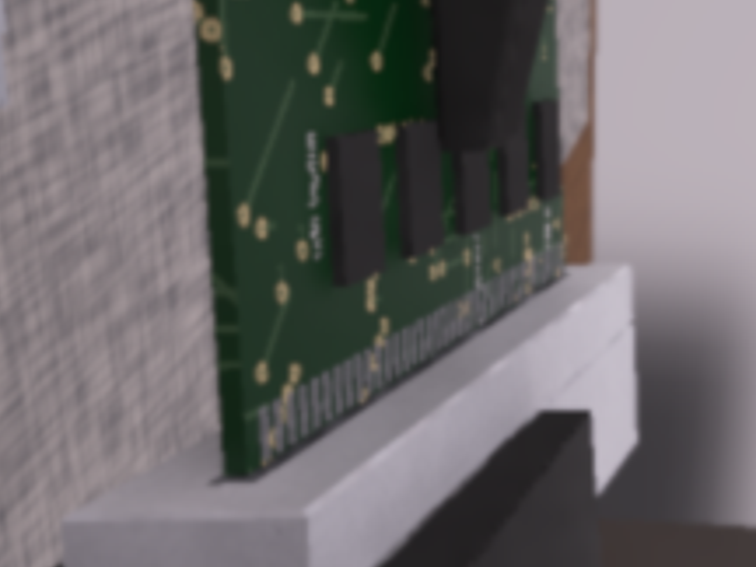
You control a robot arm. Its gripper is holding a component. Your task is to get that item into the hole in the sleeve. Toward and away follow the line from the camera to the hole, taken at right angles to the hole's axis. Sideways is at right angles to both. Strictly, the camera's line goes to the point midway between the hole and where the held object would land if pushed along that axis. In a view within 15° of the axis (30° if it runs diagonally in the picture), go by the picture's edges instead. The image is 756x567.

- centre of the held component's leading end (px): [446, 343]
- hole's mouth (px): [446, 345]
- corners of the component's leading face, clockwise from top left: [237, 469], [548, 274], [561, 274], [261, 469]
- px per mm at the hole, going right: 11.4
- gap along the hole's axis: 0.2 mm
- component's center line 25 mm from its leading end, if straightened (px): [434, 76]
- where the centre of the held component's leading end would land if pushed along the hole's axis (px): [446, 345]
